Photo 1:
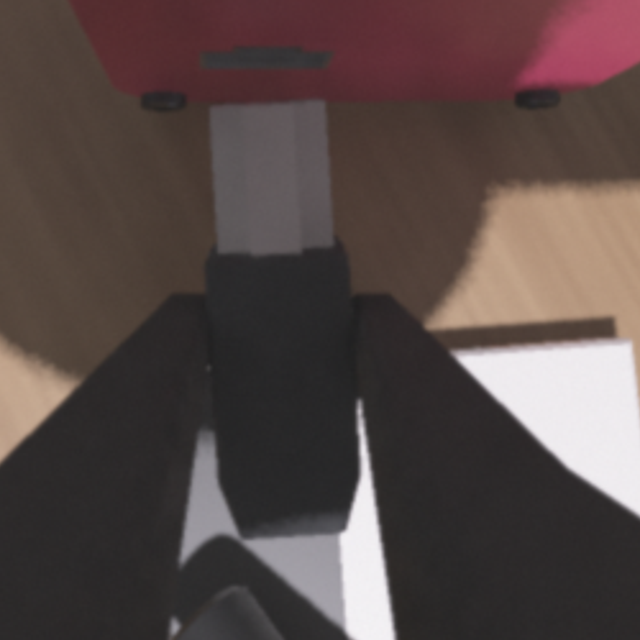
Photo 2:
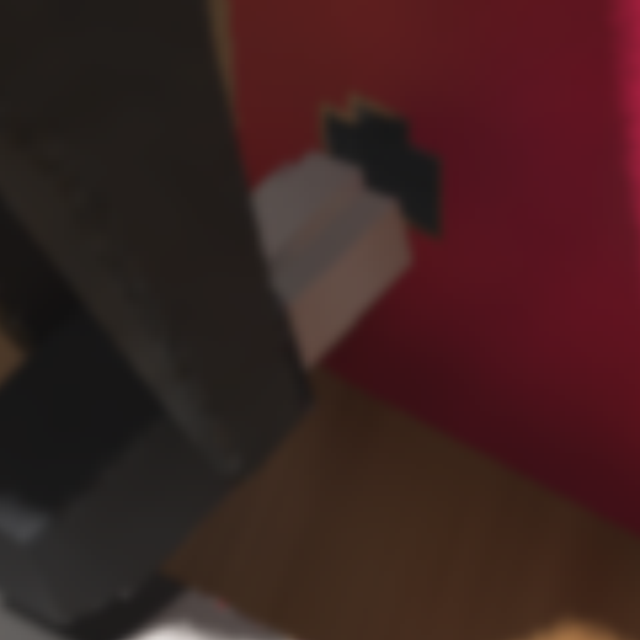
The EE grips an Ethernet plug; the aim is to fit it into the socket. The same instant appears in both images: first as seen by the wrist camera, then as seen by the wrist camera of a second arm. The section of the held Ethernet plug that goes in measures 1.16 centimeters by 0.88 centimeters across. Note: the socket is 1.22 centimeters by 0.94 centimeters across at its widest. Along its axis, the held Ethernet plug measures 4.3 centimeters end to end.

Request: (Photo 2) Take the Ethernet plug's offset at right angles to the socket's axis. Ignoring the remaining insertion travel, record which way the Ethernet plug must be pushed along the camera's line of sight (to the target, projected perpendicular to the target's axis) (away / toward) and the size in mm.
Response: Toward, 1.0 mm

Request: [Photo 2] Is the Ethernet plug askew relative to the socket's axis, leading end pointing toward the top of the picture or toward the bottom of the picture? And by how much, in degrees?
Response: Up, 10.1°

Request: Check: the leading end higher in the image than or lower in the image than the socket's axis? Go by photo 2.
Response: Lower

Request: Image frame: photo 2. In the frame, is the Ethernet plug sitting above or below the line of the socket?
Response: Below

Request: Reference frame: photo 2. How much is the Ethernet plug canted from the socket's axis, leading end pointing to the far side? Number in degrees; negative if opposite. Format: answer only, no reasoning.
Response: -5.4

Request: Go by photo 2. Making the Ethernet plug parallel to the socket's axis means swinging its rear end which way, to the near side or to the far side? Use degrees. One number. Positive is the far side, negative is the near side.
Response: -5.4

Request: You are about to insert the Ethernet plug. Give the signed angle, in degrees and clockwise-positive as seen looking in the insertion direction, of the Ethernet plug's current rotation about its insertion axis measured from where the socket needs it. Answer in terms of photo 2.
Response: -3.6°

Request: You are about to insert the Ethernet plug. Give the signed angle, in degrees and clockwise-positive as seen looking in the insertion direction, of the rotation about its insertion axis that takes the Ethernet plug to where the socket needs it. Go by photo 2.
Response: +3.6°
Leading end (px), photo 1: [267, 102]
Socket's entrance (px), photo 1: [265, 60]
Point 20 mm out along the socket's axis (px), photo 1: [268, 258]
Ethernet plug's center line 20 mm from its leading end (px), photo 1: [279, 295]
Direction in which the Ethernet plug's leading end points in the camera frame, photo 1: [-0.06, -1.00, -0.01]
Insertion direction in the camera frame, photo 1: [-0.02, -0.98, 0.19]
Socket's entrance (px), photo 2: [381, 171]
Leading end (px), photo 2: [351, 209]
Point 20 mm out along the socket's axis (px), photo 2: [211, 278]
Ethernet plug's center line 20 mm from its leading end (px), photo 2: [195, 361]
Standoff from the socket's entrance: 4.0 mm
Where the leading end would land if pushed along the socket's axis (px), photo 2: [383, 189]
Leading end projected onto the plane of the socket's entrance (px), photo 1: [266, 64]
